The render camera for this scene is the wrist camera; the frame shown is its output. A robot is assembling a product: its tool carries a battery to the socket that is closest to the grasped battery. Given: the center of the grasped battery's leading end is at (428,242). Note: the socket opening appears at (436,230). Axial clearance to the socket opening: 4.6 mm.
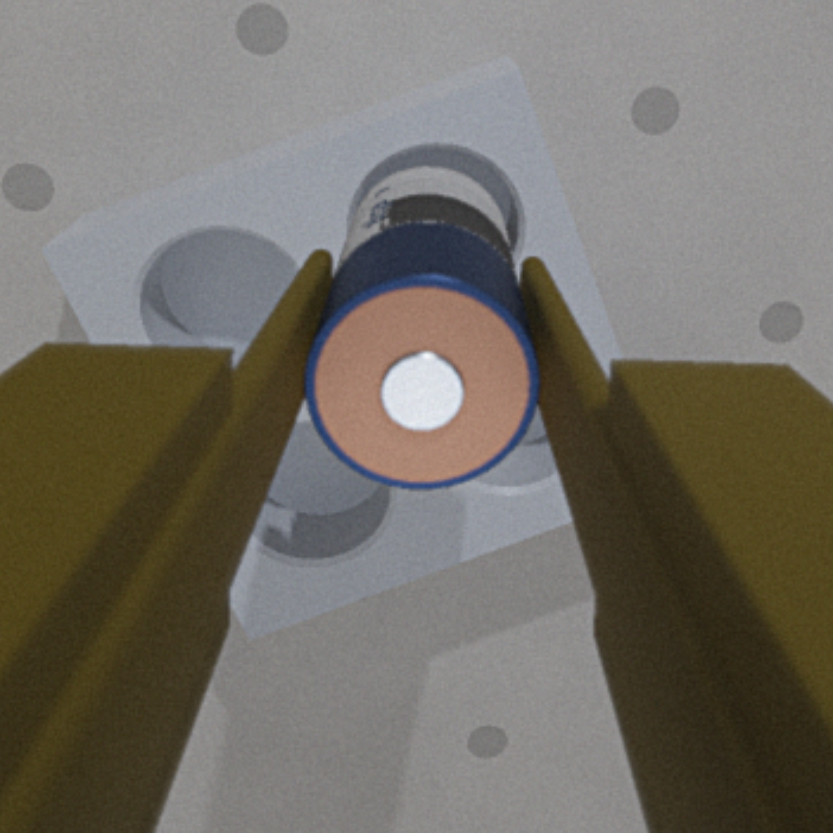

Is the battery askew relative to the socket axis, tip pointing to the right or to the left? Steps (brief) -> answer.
Tip at (428,242)
50 mm back along its center line: (422,387)
If it were straight, that would be at (438,388)
The difference has a component of 15.8 px to the left
At about 9.12 px/mm, that's 15.8 / 9.12 = 1.7 mm
Its back end leans asin(1.7 / 50) = 2° that way, so its tip points to the right
=> right
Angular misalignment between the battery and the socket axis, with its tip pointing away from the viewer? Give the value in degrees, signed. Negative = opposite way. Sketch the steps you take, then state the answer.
Tip at (428,242)
50 mm back along its center line: (422,387)
If it were straight, that would be at (438,388)
The difference has a component of 2.1 px toward the viewer
At about 8.27 px/mm, that's 2.1 / 8.27 = 0.3 mm
Its back end leans asin(0.3 / 50) = 0° that way
=> 0
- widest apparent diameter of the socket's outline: 167 px
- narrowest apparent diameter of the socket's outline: 158 px
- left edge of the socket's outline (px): (353,238)
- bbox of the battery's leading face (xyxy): [349, 166, 506, 315]
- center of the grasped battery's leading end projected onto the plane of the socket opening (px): (427,233)
